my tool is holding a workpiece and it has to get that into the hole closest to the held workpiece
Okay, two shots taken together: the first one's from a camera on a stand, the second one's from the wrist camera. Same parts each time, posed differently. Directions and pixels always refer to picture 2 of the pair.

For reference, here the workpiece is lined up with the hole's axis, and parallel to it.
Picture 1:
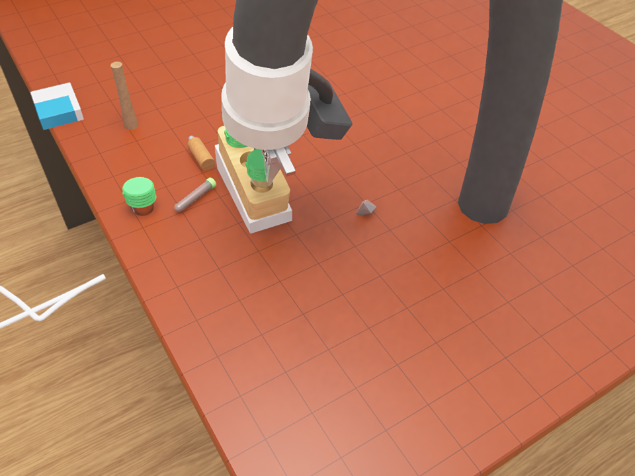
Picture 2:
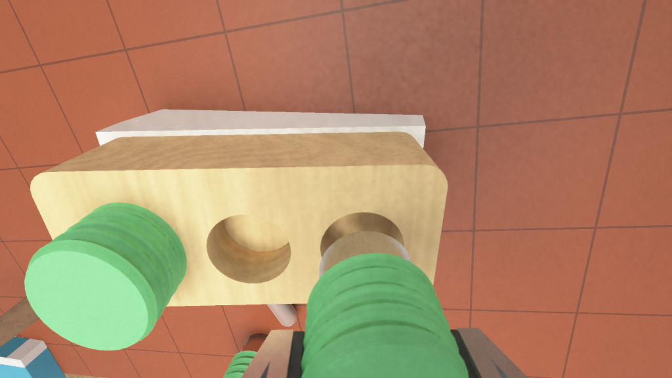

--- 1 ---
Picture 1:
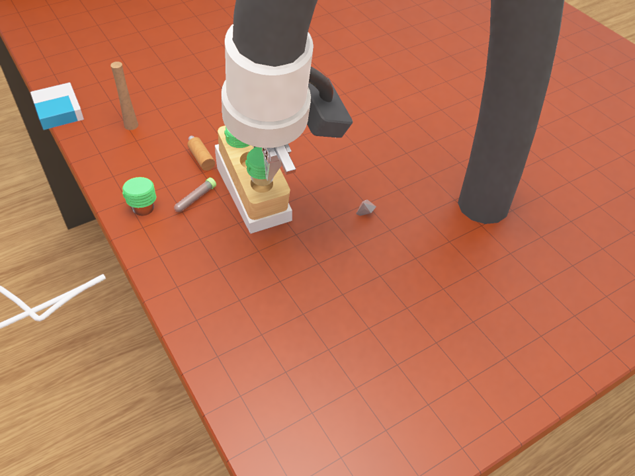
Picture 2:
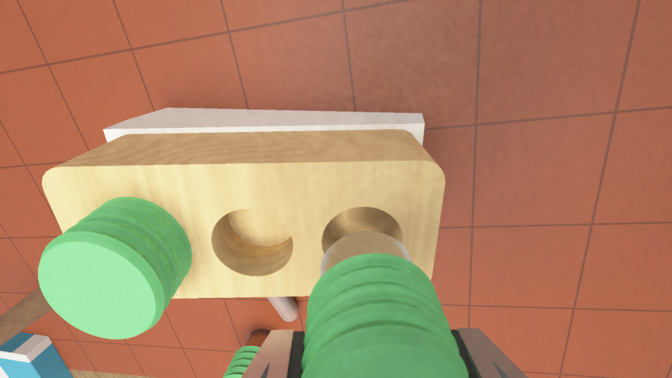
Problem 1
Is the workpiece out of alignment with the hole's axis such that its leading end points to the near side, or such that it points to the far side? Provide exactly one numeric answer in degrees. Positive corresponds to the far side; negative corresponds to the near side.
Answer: 0
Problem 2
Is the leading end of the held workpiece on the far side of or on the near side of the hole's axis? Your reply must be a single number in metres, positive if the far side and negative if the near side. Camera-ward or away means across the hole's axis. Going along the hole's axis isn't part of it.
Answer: 0.0001
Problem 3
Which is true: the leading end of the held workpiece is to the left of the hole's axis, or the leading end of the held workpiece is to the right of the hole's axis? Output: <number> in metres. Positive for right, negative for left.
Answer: 0.0000
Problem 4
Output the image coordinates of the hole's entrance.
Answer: (362, 242)
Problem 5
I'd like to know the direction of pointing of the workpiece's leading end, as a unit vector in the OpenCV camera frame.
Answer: [0.00, -0.43, 0.90]

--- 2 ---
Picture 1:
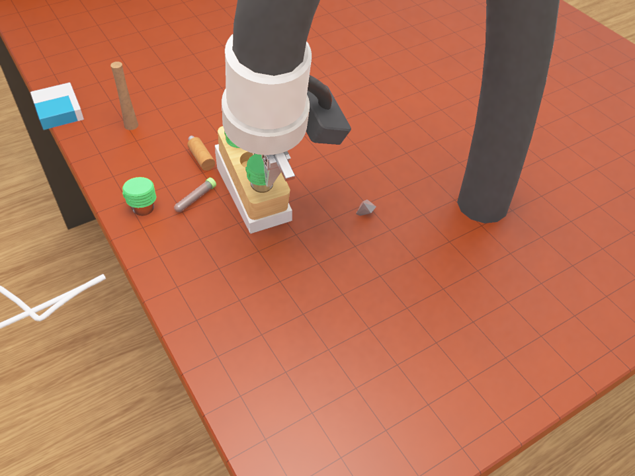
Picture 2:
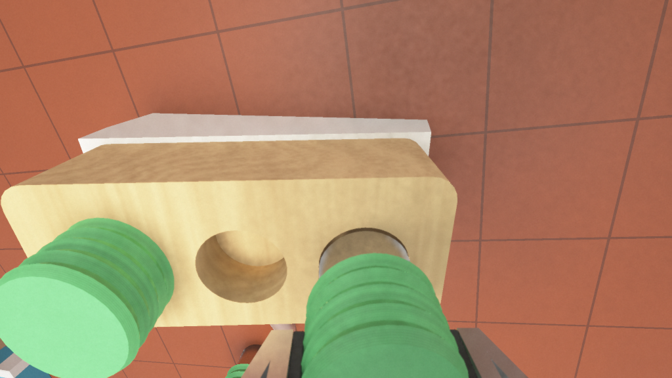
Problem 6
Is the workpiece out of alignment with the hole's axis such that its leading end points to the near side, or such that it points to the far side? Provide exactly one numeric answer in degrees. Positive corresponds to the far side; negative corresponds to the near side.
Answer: 0
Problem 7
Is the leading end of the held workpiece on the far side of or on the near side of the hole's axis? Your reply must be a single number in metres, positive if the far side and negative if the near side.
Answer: -0.0001
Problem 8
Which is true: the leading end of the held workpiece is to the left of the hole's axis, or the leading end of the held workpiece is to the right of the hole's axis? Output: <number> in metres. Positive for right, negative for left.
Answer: -0.0001
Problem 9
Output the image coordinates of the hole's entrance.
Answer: (364, 266)
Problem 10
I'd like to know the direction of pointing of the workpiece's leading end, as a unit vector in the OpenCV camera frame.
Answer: [-0.02, -0.43, 0.90]

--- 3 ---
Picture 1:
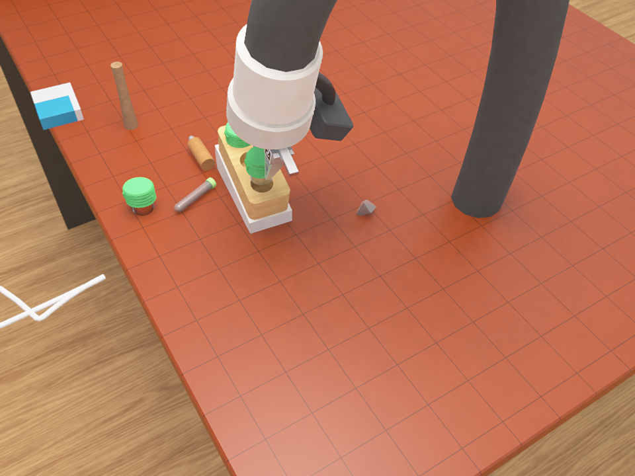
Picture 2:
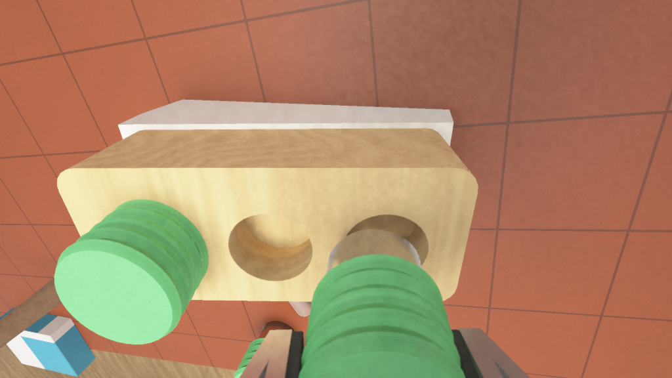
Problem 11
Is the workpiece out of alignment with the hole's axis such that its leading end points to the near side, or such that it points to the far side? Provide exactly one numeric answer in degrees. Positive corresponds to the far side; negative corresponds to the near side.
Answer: 1
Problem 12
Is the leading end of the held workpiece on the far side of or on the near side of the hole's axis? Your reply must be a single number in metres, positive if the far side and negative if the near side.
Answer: -0.0012
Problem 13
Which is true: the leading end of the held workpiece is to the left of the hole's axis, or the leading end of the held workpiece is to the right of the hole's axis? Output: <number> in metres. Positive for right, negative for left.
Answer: -0.0037
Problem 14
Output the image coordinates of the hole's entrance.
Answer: (385, 250)
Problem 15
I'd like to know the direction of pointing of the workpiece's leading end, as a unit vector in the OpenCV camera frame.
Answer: [0.07, -0.47, 0.88]
